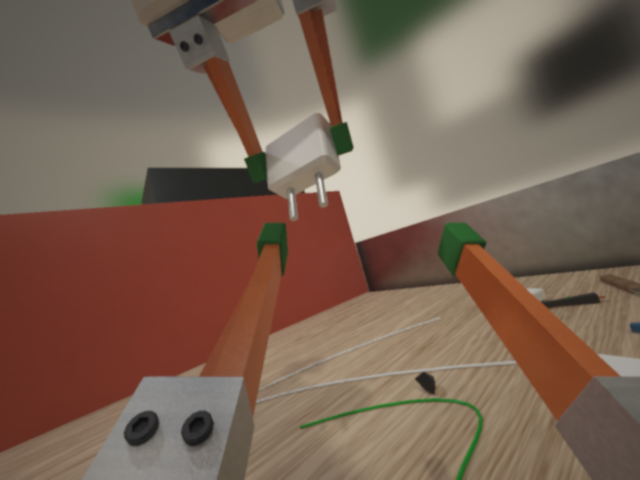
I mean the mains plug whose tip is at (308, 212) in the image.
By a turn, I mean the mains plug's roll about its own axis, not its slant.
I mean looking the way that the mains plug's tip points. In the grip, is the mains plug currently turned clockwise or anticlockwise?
clockwise
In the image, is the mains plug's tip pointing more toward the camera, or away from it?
toward
